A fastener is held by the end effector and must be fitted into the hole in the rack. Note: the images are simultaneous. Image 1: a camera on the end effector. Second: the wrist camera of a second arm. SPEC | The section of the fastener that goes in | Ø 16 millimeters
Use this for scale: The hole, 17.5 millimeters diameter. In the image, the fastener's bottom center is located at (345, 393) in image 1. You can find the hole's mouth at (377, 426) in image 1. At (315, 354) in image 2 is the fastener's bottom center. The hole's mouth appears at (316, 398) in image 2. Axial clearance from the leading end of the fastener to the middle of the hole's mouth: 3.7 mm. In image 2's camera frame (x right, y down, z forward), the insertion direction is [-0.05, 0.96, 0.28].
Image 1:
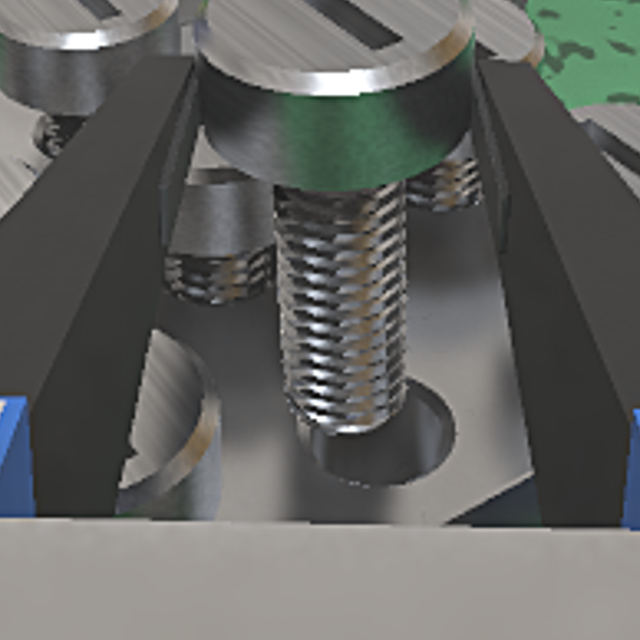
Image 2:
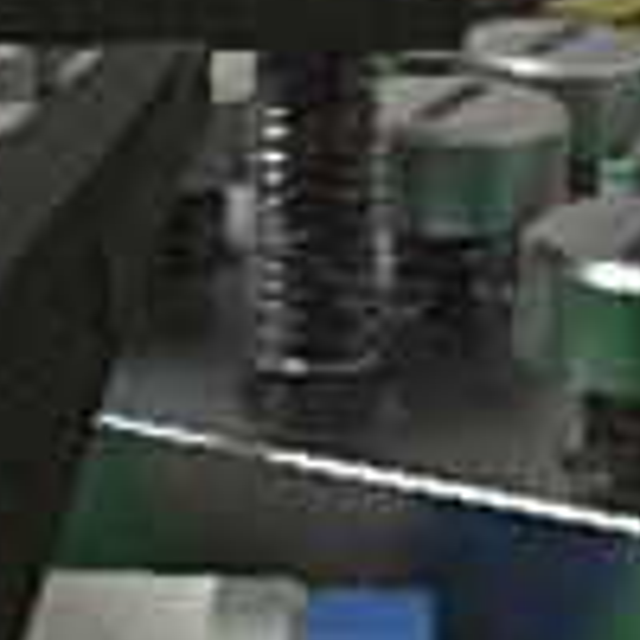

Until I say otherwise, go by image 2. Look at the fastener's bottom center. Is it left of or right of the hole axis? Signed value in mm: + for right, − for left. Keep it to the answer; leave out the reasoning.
0
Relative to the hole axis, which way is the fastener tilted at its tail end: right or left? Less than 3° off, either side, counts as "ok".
ok
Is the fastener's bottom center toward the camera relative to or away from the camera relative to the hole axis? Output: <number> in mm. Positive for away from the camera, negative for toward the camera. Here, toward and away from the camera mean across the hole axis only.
5
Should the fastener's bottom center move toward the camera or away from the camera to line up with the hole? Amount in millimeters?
Toward, 5 mm
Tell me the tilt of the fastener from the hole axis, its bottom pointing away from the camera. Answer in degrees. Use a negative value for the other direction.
-2
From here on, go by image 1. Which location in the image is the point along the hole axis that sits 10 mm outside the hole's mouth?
(379, 370)
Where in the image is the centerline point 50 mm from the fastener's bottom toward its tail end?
(334, 63)
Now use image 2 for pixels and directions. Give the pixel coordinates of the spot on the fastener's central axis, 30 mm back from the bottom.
(315, 106)
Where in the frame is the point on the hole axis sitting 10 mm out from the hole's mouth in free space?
(317, 317)
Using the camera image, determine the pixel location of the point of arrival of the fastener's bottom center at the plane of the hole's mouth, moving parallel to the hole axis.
(314, 383)
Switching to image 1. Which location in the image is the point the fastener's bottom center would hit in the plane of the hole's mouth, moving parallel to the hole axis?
(344, 413)
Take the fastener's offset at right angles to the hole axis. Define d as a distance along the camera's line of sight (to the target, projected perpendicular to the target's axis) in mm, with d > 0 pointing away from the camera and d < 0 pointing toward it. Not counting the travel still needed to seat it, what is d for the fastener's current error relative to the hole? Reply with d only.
2
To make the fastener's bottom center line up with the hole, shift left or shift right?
Right
